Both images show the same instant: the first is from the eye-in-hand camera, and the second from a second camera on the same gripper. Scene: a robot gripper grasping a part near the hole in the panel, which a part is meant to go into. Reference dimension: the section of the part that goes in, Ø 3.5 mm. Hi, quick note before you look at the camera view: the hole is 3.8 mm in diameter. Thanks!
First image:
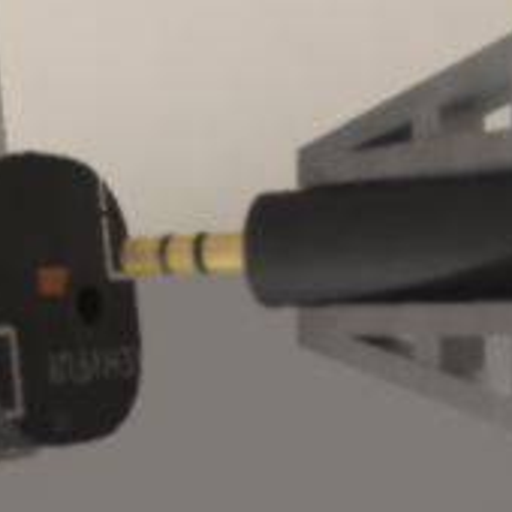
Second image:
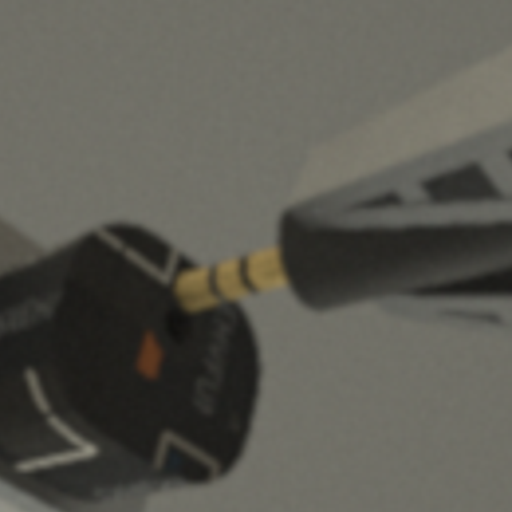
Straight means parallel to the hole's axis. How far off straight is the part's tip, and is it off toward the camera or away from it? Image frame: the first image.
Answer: 1.5°, toward the camera
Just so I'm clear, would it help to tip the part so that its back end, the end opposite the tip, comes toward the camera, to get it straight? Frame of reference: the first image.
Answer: Yes
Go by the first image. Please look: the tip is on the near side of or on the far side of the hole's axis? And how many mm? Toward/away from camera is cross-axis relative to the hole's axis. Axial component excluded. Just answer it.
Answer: Far side, 1 mm
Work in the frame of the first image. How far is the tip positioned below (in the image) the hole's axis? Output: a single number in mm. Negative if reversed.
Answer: -4
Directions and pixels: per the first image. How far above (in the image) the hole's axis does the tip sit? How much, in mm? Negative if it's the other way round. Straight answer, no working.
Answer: 4
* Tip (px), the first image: (127, 256)
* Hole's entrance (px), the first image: (90, 305)
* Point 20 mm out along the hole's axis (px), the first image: (283, 275)
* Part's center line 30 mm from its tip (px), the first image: (462, 241)
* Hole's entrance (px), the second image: (178, 325)
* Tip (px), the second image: (184, 292)
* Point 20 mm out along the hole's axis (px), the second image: (338, 274)
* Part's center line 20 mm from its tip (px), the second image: (370, 240)
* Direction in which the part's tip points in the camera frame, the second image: [-0.75, 0.20, 0.63]
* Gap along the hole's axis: 5 mm
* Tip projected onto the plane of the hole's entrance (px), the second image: (151, 304)
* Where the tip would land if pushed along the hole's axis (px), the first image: (86, 263)
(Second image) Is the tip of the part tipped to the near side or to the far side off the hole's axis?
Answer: Near side
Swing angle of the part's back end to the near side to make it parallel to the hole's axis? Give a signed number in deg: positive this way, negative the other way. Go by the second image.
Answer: 5.9
